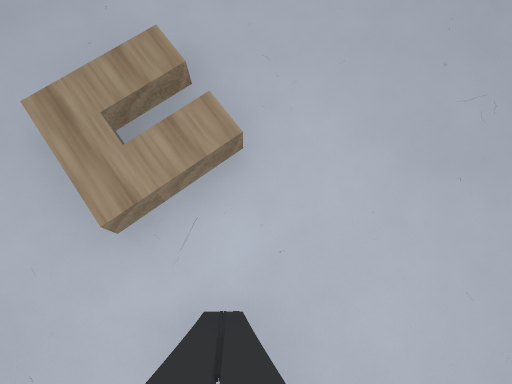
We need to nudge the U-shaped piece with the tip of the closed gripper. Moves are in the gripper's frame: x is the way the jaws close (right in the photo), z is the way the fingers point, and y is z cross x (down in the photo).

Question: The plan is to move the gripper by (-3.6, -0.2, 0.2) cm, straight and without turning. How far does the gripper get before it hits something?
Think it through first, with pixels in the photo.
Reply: Path of the gripper's tip: (223, 314) to (139, 306)
Height above the table: 1.4 cm to 1.4 cm
Nothing is in the way.
Answer: All the way

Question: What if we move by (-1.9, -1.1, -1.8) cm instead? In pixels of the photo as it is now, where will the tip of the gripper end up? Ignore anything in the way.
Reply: (167, 334)
